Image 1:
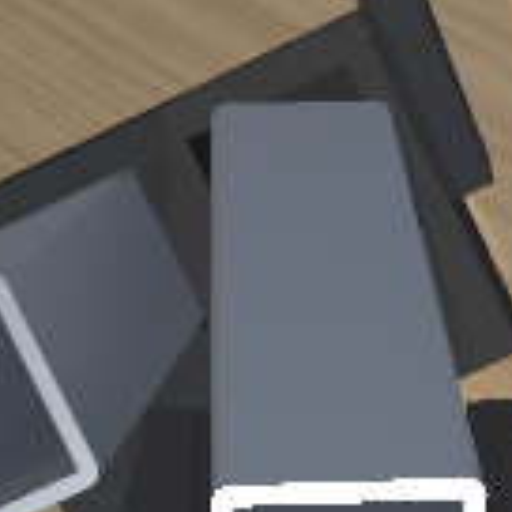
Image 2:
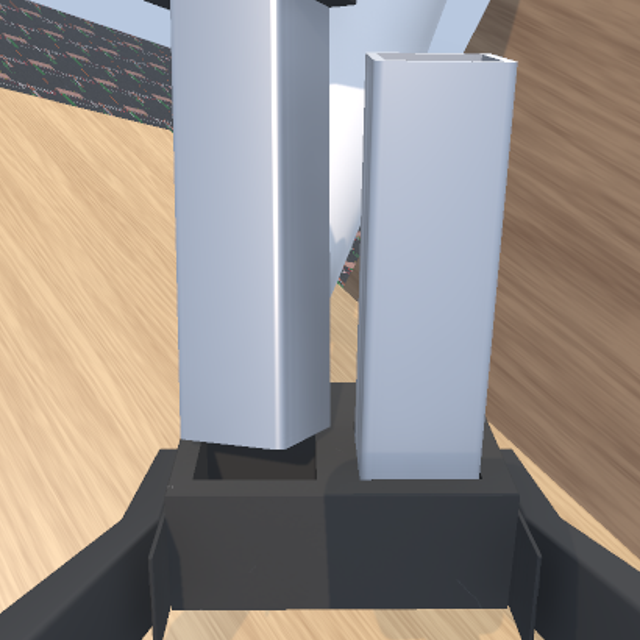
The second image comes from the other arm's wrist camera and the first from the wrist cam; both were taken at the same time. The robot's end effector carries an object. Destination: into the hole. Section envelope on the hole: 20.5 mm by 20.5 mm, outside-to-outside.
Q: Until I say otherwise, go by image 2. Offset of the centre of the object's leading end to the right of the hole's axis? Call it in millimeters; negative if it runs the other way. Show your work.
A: Tip at (257, 431), hole at (257, 449)
Gap along the axis ≈ 3.4 mm
Pushed straight in, it lands at (257, 449)
Its miss has a component of 0.0 px to the right
Scale that way ≈ 5.69 px/mm
Offset = 0.0 / 5.69 = 0.0 mm
So: 0.0
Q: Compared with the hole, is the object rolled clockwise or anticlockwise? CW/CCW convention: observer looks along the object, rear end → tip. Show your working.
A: Across its tip, its midline runs from (208, 426) to (309, 437)
Matched to the hole, that would run from (200, 432) to (314, 431)
So it's rolled about 25° clockwise
So: clockwise
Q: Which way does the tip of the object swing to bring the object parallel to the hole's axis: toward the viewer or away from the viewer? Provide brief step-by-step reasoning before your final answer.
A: If it were straight, the object would be seen about 62° from end-on
It's seen about 77° from end-on
Its rear end leans 77 - 62 = 15° away from the viewer, so its tip points toward the viewer
So: away
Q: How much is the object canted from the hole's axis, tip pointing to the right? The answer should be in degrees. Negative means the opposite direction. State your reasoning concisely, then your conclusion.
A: Tip at (257, 431)
50 mm back along its center line: (253, 139)
If it were straight, that would be at (251, 141)
The difference has a component of 2.0 px to the right
At about 6.26 px/mm, that's 2.0 / 6.26 = 0.3 mm
Its rear end leans asin(0.3 / 50) = 0° that way
So: 0
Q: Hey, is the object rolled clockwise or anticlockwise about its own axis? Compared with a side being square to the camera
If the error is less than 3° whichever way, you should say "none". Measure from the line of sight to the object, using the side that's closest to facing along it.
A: clockwise
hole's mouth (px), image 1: (304, 181)
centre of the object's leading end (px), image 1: (302, 186)
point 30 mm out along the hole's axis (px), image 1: (280, 221)
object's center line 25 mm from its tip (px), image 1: (312, 274)
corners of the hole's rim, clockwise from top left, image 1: (185, 139), (345, 63), (423, 224), (263, 298)
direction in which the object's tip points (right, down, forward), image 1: [-0.05, -0.33, 0.94]
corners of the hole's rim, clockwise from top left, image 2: (205, 422), (315, 422), (316, 479), (192, 479)
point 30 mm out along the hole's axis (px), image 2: (254, 287)
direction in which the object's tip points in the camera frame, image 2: [0.00, 0.99, 0.12]
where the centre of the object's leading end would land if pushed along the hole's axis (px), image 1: (304, 182)
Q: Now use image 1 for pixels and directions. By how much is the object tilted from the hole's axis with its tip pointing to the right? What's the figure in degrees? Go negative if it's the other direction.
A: -7
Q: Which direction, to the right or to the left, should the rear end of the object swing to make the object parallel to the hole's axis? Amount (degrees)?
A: 7° left
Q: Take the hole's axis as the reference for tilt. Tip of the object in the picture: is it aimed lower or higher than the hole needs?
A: higher
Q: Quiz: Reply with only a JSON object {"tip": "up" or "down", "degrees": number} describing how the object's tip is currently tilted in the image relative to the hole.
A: {"tip": "up", "degrees": 13}
